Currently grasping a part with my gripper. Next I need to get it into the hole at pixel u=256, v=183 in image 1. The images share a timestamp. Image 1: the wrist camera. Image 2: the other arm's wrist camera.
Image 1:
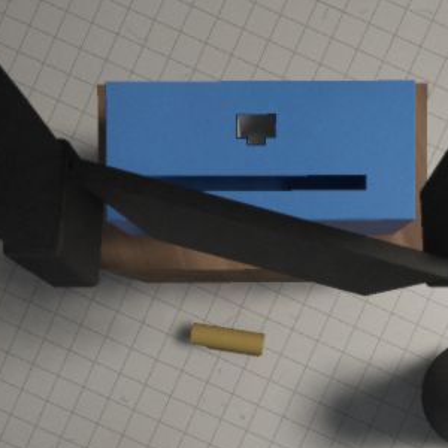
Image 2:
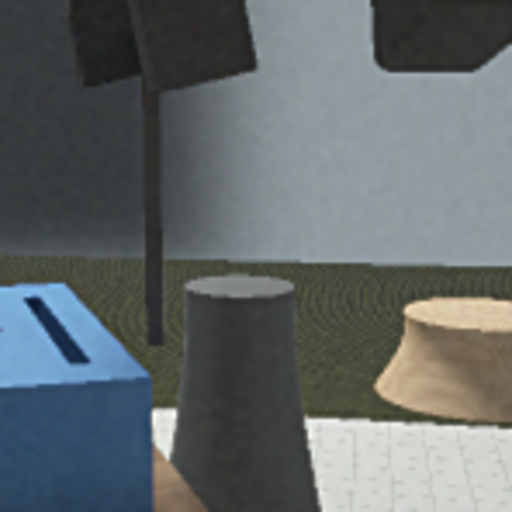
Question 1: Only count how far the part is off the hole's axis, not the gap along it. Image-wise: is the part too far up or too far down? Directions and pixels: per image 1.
Too far down
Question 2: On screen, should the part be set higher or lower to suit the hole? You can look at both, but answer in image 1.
higher
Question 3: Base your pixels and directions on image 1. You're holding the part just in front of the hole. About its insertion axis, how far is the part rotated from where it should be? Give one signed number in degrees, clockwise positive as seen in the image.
+15.0°
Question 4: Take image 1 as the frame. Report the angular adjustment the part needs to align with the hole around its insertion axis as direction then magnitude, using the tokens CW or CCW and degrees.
CCW 15.0
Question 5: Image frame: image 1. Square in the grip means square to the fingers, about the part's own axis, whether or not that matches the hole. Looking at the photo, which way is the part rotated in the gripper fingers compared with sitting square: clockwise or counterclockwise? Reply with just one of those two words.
clockwise
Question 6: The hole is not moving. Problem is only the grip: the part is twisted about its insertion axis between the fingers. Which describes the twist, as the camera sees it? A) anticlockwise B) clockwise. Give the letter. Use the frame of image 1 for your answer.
B
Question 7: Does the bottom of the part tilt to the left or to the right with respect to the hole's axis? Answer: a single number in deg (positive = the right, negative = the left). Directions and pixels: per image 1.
-1.4
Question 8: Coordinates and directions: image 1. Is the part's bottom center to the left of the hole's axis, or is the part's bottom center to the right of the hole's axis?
Right
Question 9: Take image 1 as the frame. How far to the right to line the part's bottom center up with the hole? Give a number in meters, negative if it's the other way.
-0.002
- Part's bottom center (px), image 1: (261, 262)
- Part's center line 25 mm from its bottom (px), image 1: (261, 252)
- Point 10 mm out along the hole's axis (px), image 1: (255, 174)
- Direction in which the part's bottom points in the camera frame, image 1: [-0.02, -0.02, 1.00]
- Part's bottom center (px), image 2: (156, 314)
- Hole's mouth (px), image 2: (52, 326)
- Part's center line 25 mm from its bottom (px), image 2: (154, 209)
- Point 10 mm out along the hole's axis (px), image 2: (51, 283)
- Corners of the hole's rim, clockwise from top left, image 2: (21, 297), (39, 296), (93, 363), (69, 365)
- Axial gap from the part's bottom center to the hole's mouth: 0.001 m
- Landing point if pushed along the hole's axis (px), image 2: (156, 318)
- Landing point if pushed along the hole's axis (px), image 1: (261, 263)
